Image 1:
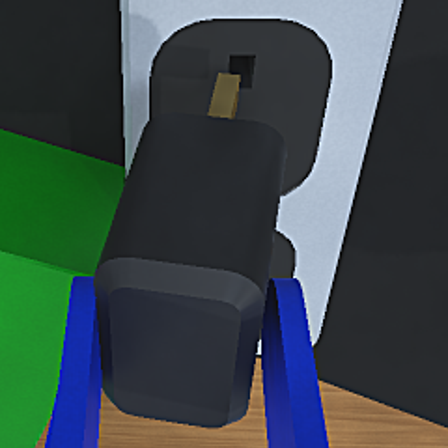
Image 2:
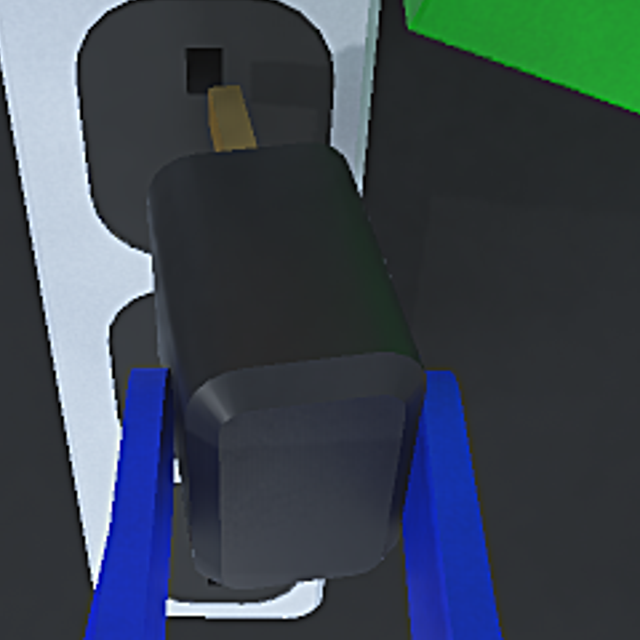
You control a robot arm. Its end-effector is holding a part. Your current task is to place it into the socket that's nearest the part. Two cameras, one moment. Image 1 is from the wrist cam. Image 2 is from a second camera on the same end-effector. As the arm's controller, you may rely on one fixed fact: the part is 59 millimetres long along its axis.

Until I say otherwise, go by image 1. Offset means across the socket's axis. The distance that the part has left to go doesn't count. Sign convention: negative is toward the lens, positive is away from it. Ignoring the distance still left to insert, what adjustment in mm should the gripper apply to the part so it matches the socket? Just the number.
1

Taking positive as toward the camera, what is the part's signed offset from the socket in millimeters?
+1 mm

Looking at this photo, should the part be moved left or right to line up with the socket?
It should be moved right.

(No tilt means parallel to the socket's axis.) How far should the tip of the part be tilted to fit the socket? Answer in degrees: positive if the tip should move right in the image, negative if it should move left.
-10°

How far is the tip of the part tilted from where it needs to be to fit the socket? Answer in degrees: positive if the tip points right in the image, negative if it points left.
+10°

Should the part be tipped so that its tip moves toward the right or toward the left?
Its tip should move toward the left.
